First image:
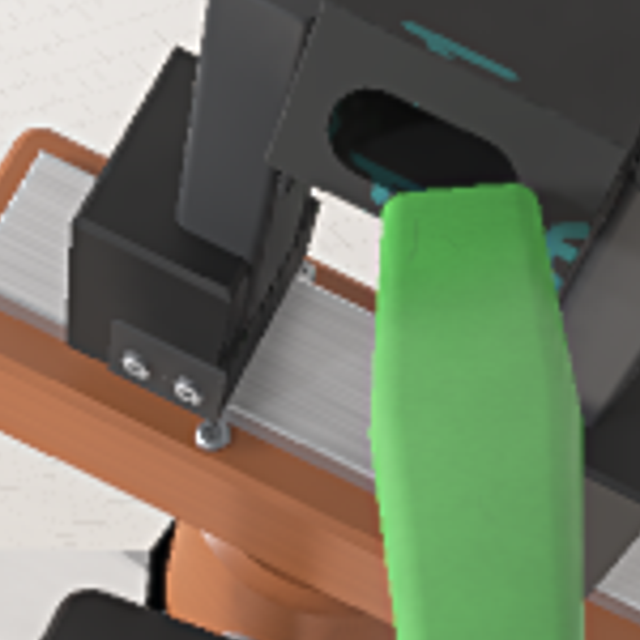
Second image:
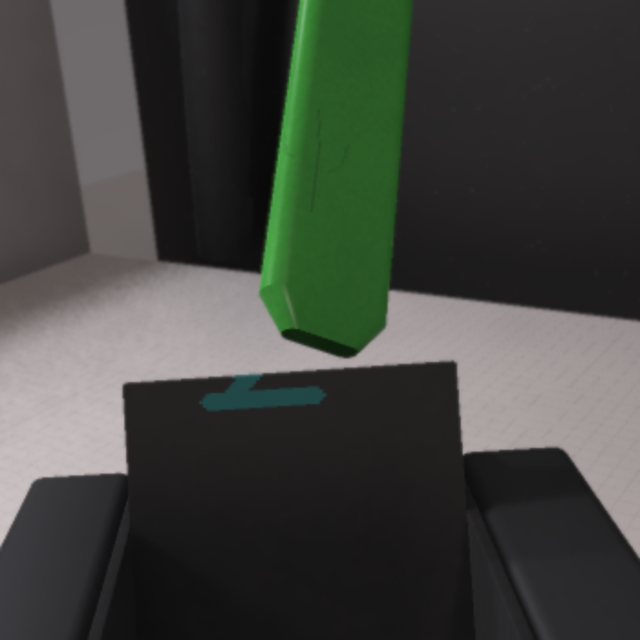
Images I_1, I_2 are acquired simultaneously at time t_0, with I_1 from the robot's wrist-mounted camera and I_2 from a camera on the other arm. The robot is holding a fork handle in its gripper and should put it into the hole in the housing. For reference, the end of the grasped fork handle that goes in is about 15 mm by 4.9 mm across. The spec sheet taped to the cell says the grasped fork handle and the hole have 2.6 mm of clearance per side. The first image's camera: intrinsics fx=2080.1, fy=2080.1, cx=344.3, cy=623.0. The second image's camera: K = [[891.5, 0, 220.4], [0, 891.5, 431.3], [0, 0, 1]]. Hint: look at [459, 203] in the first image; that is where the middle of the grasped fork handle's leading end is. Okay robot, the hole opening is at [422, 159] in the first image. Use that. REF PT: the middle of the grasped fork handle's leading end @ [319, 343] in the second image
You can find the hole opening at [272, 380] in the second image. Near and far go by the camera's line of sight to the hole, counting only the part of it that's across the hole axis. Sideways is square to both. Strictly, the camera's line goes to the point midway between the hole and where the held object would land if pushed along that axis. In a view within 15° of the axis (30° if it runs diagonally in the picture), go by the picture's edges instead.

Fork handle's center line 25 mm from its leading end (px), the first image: [464, 278]
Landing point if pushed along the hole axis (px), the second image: [321, 376]
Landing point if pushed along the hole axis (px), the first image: [469, 185]
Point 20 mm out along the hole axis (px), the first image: [360, 261]
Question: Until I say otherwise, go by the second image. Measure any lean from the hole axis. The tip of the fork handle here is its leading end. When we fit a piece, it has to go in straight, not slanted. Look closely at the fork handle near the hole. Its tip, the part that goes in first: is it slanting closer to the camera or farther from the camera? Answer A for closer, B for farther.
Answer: A
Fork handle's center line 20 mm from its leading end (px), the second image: [336, 187]
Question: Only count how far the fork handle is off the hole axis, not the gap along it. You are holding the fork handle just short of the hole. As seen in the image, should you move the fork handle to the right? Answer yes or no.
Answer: No
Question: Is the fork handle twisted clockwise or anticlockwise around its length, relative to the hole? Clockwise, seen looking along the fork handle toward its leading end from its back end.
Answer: Anticlockwise
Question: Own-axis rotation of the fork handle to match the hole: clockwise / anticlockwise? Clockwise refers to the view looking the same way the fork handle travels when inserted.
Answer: Clockwise
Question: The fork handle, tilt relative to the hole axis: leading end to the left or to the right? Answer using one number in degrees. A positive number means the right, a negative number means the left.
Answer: -9
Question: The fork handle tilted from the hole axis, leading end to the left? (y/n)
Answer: Yes
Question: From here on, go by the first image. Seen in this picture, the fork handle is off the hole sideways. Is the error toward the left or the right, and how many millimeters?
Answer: Toward the right, 5.3 mm
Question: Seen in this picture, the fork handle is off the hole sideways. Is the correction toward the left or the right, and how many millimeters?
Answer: Toward the left, 5.3 mm
